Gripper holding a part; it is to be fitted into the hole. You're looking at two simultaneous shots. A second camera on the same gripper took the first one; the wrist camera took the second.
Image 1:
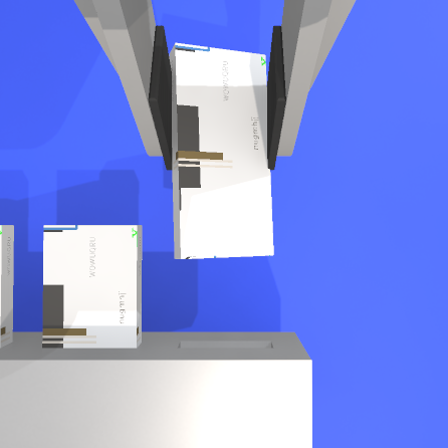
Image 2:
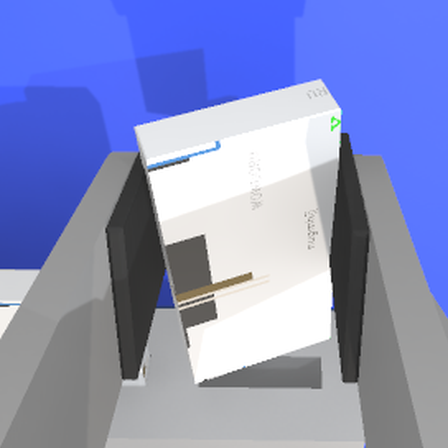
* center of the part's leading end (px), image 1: (224, 257)
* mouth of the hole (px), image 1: (225, 344)
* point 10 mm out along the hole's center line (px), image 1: (225, 307)
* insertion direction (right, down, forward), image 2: [0.00, 0.64, 0.77]
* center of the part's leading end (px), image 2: (257, 345)

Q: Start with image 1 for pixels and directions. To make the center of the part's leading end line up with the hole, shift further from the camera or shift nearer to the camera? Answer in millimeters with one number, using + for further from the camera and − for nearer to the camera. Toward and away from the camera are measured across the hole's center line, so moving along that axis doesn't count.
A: 6.7

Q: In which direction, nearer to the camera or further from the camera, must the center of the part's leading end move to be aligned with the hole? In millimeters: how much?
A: 6.7 mm further
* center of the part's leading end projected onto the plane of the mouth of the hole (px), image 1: (224, 351)

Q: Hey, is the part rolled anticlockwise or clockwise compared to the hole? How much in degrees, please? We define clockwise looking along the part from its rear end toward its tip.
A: 21° anticlockwise
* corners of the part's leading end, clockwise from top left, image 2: (185, 352), (315, 309), (329, 339), (195, 384)
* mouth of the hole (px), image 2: (260, 371)
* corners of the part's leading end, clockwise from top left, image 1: (174, 259), (263, 255), (273, 255), (180, 259)

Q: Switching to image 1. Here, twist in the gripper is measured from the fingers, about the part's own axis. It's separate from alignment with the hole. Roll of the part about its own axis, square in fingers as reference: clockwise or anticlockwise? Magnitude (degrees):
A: 21° anticlockwise
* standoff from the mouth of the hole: 23.8 mm
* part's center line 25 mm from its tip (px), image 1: (221, 160)
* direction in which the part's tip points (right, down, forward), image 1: [0.03, 1.00, -0.07]

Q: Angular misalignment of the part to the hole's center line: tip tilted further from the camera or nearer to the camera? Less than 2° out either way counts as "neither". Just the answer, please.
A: nearer

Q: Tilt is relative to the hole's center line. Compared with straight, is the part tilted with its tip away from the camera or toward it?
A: It's tilted with its tip toward the camera.
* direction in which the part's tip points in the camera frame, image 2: [0.03, 0.68, 0.74]
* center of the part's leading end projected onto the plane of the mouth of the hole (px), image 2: (259, 402)
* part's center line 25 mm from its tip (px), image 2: (250, 258)
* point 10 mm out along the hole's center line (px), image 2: (260, 348)
